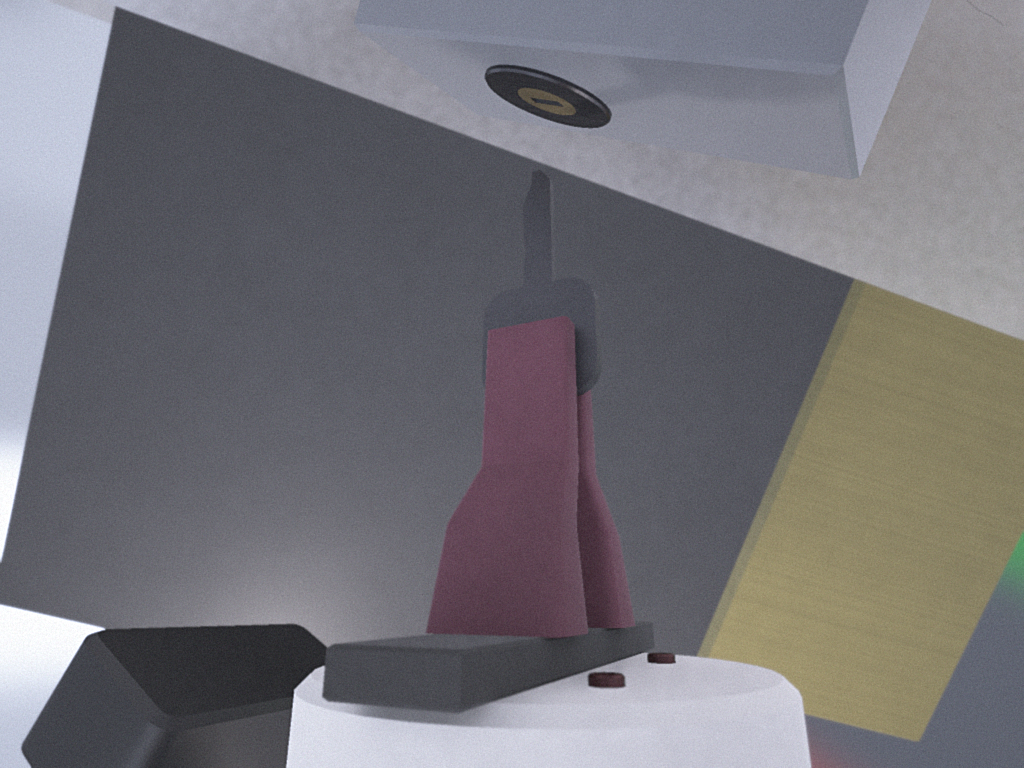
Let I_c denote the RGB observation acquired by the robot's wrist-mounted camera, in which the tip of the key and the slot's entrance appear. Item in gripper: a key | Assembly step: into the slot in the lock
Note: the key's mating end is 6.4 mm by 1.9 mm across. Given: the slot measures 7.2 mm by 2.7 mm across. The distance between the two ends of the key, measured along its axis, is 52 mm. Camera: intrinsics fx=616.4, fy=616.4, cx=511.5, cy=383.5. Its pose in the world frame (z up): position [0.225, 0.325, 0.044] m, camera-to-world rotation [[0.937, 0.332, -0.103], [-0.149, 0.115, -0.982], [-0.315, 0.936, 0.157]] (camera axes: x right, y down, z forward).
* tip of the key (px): [537, 173]
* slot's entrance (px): [546, 101]
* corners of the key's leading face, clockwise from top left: [531, 172], [540, 169], [543, 174], [535, 177]
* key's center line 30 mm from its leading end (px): [539, 296]
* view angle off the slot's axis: 75°
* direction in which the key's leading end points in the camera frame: [0.00, -0.95, 0.33]
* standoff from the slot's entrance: 12.4 mm
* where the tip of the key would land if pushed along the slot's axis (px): [556, 116]

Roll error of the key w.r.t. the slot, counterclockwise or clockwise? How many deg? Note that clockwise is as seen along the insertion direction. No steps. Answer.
clockwise, 4°

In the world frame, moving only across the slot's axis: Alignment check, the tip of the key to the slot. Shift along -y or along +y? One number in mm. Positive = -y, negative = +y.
-8.1

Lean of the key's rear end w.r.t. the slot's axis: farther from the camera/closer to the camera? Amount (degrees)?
closer, 30°

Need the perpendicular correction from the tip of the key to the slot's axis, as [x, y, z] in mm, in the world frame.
[-1.4, 8.1, 0.0]

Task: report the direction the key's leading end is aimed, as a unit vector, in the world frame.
[-0.35, -0.43, -0.83]

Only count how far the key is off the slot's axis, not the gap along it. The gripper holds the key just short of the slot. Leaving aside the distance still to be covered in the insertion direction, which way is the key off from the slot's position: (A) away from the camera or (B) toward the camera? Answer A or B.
A
